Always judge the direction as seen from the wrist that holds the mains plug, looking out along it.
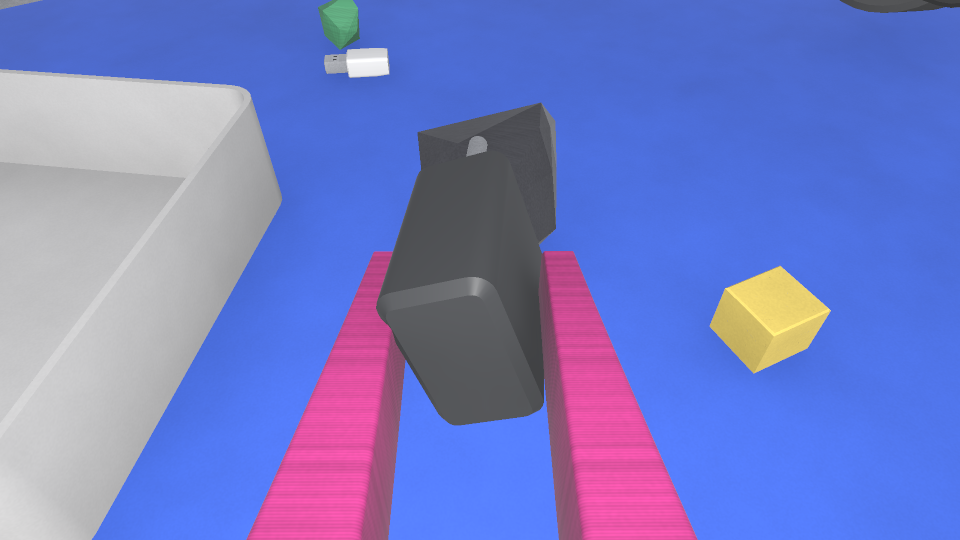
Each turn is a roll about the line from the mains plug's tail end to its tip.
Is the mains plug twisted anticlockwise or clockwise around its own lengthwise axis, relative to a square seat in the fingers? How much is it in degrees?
19 degrees anticlockwise
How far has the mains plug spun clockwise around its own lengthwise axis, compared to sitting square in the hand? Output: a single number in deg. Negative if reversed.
-19
